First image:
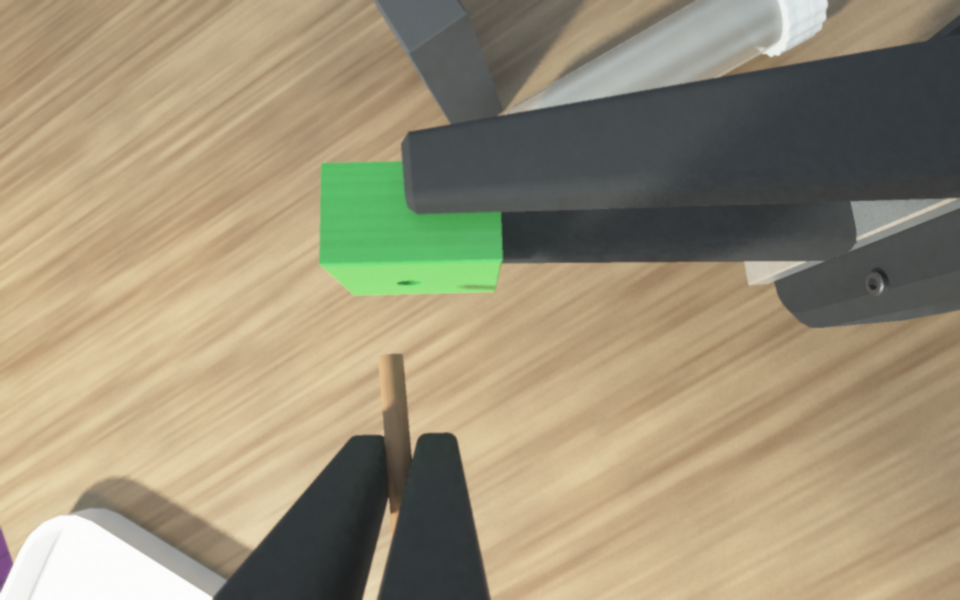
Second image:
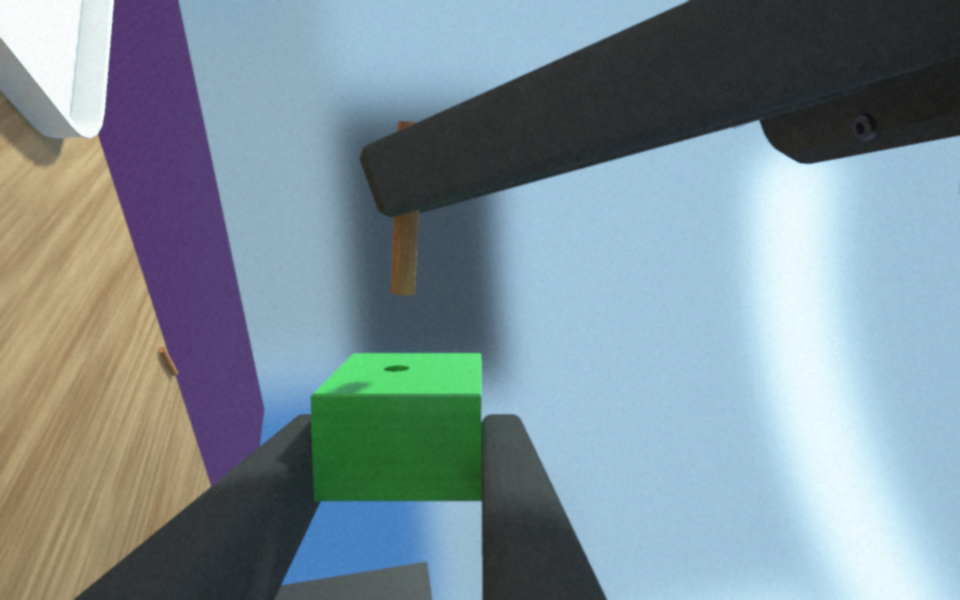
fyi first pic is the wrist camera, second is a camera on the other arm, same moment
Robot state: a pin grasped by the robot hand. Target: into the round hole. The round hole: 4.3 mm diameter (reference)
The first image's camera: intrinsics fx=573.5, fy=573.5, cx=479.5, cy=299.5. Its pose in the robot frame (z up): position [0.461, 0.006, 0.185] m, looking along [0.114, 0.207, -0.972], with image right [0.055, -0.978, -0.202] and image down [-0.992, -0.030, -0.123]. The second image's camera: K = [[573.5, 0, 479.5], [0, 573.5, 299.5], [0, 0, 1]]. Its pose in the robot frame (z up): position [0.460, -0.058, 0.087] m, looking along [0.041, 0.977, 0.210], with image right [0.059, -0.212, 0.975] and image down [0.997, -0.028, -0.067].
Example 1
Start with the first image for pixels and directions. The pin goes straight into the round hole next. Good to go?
Not yet. Swing the pin's tail end 4.4° left and 4.7° away from the camera, pivoting on its tip. Move the pin 0.33 cm right. Then push it straight in.

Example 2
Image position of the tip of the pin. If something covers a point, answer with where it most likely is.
(390, 355)

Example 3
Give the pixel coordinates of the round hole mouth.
(410, 283)

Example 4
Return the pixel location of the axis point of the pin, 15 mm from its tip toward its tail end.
(398, 448)

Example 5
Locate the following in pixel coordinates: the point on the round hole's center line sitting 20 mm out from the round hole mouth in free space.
(411, 401)

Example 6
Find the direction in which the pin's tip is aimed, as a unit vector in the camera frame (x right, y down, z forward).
[-0.12, -0.96, 0.24]

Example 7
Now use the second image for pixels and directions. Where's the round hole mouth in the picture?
(396, 368)

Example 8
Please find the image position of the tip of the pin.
(402, 293)

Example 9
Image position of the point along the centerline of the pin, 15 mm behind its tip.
(406, 204)

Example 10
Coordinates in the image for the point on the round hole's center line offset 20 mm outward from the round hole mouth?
(394, 248)

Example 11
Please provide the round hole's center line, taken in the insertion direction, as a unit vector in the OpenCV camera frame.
[0.00, 0.99, 0.12]

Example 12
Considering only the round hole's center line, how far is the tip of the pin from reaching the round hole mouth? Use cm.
1.24 cm

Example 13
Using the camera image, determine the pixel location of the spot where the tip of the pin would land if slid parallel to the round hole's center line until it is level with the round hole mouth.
(403, 363)

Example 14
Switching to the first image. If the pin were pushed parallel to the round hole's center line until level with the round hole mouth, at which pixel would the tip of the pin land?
(390, 282)
